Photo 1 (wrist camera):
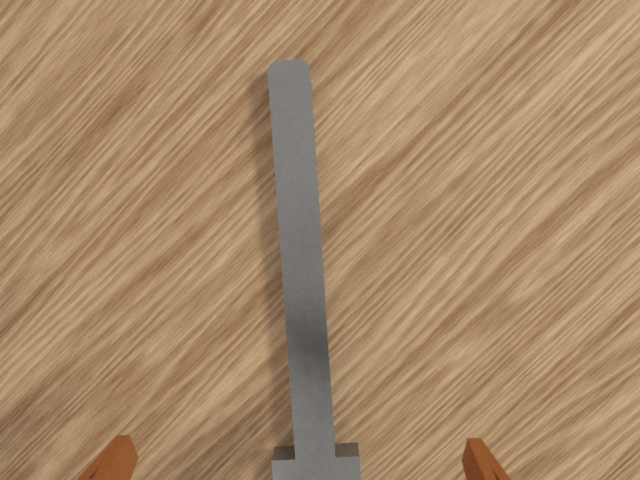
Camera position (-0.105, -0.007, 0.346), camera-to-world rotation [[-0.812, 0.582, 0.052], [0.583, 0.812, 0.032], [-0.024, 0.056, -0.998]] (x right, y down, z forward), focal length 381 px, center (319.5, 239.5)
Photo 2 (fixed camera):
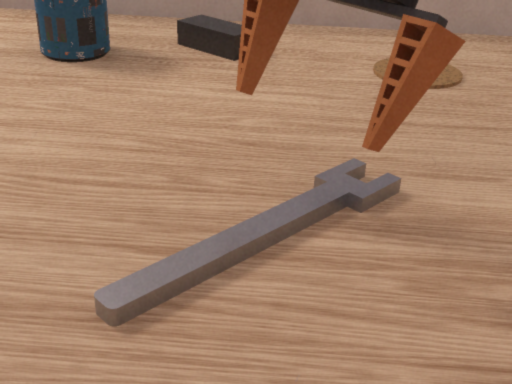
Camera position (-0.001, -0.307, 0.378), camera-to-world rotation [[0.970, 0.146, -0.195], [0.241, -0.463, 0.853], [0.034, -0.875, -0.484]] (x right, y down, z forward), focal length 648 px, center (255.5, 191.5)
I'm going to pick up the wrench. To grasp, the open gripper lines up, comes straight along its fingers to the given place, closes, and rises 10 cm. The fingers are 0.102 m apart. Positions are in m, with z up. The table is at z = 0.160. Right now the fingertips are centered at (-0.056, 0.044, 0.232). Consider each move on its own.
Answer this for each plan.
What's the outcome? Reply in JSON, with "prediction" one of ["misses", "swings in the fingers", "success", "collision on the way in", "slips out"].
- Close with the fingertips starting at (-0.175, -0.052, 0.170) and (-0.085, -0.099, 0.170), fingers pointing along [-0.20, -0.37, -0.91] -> {"prediction": "swings in the fingers"}
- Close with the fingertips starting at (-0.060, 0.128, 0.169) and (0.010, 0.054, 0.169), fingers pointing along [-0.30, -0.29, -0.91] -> {"prediction": "swings in the fingers"}
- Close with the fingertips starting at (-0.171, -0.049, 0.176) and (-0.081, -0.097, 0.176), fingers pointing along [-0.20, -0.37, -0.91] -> {"prediction": "misses"}
